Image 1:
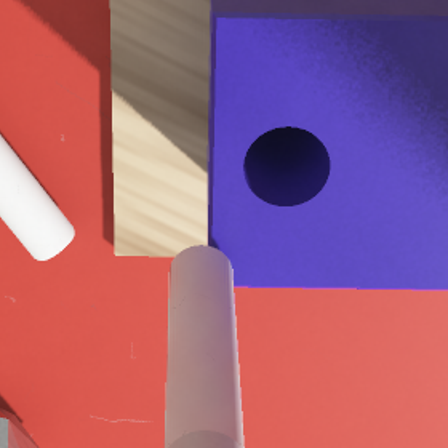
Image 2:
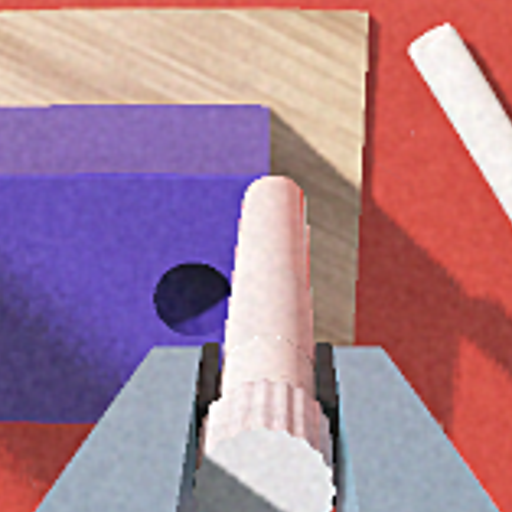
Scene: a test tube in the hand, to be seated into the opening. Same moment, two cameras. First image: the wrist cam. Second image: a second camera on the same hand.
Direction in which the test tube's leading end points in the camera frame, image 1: [-0.02, -0.46, 0.89]
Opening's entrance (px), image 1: [286, 167]
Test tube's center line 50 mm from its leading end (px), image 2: [270, 313]
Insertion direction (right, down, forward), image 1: [0.00, -0.41, 0.91]
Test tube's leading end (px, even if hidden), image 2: [274, 204]
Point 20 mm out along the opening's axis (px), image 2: [186, 350]
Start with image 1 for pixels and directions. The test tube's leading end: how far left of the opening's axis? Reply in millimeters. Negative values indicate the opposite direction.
+15
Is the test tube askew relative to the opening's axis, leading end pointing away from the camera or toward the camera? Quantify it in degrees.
Toward, 3 degrees
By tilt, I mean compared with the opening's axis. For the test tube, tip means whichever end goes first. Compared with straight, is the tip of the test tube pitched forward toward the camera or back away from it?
The tip is pitched forward toward the camera.
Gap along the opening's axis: 2 mm
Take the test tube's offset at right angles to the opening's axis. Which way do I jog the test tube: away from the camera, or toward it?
toward
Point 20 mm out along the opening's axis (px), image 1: [295, 222]
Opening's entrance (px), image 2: [193, 299]
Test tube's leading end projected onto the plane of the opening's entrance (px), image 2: [274, 201]
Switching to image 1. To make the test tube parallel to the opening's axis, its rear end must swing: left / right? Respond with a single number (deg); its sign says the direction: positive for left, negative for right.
+1
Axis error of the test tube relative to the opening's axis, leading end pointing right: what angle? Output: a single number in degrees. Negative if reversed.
-1
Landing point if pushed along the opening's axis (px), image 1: [200, 265]
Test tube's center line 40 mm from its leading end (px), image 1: [203, 426]
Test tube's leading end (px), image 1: [200, 269]
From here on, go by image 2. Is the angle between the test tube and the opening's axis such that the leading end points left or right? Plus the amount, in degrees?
Right, 1 degree
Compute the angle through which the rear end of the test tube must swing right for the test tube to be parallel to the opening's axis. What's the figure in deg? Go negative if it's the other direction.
+1
